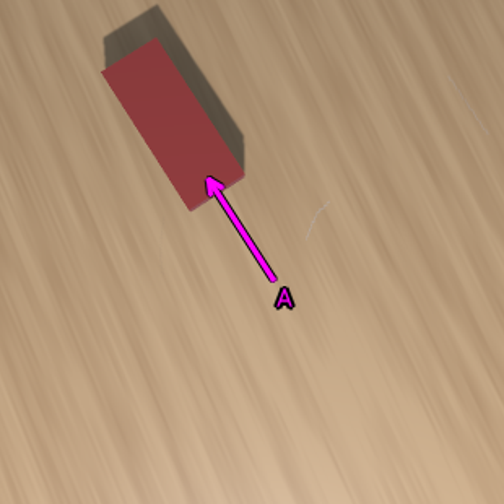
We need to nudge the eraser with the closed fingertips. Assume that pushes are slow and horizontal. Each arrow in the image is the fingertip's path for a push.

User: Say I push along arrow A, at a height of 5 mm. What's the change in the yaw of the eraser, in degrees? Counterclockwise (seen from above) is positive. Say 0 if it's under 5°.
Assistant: 0

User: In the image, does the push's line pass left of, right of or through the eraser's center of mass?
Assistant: Through it

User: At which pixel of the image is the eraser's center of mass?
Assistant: (173, 125)
